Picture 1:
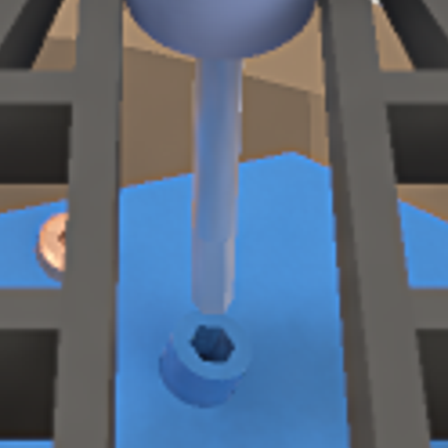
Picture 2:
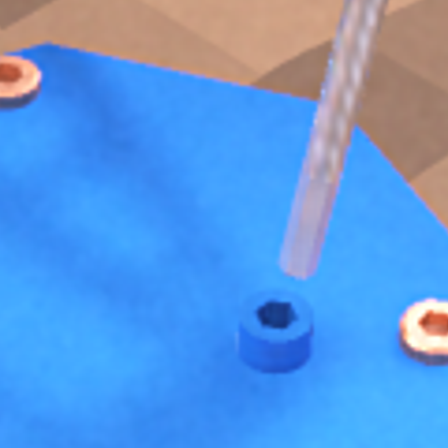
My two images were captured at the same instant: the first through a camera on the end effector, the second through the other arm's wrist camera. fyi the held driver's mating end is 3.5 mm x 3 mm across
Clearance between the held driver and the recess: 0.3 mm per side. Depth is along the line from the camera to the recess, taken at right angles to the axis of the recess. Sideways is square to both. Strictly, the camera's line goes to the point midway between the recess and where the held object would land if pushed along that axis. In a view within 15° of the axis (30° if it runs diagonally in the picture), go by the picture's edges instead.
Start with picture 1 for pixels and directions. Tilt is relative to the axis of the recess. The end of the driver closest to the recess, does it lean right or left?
It leans right.
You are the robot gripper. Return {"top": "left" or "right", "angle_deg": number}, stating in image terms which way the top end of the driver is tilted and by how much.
{"top": "left", "angle_deg": 14}
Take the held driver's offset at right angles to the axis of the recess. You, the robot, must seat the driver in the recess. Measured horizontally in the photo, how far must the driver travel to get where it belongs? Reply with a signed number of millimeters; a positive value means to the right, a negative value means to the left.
+1.6 mm
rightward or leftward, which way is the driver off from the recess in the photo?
leftward
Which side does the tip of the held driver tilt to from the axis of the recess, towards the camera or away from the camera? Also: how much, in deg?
away, 6 deg
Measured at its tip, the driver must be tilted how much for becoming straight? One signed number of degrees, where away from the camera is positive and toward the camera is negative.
-6°
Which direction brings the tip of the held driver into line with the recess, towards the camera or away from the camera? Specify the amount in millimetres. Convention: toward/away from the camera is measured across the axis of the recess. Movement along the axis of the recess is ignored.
towards, 0.1 mm
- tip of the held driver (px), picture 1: (211, 300)
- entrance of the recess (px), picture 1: (212, 344)
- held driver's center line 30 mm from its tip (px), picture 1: (219, 48)
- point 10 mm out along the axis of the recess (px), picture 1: (247, 274)
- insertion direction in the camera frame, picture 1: [-0.26, 0.70, 0.67]
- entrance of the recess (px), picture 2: (276, 314)
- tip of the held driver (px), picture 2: (296, 270)
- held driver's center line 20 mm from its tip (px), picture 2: (349, 64)
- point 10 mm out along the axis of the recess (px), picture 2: (281, 231)
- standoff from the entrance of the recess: 4.9 mm
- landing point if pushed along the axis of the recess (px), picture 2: (293, 310)
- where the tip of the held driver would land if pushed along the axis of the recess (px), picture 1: (195, 334)
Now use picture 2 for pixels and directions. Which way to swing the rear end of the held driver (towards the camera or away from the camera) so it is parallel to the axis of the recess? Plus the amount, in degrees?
towards, 12 deg
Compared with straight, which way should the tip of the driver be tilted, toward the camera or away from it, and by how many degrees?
Away from the camera, 12°
